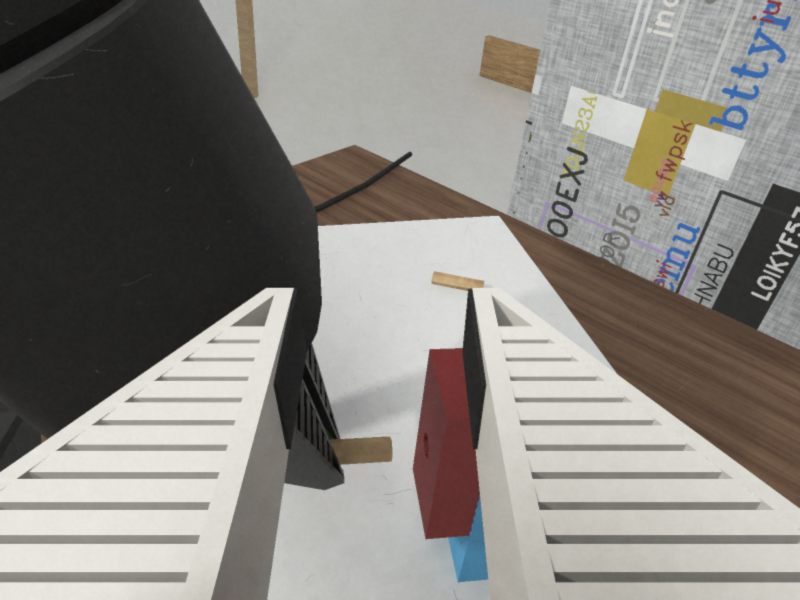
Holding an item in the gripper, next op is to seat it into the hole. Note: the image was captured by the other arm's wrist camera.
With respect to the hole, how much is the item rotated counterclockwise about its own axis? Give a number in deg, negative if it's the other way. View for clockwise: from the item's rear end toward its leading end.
0
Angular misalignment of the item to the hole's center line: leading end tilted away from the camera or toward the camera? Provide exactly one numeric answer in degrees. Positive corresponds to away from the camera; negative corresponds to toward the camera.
0
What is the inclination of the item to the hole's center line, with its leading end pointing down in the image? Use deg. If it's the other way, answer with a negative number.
0
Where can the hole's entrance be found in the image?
[426, 445]
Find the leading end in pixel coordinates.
[390, 448]
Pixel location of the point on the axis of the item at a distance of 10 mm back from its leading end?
[356, 450]
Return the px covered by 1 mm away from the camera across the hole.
0.6
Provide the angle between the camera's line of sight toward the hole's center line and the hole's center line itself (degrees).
79
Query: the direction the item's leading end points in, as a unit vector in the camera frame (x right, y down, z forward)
[0.99, -0.02, 0.15]
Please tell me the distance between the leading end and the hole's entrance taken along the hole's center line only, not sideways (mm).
10.4
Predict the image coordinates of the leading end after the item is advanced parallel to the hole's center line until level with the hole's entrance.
[425, 446]
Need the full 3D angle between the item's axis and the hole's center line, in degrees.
0
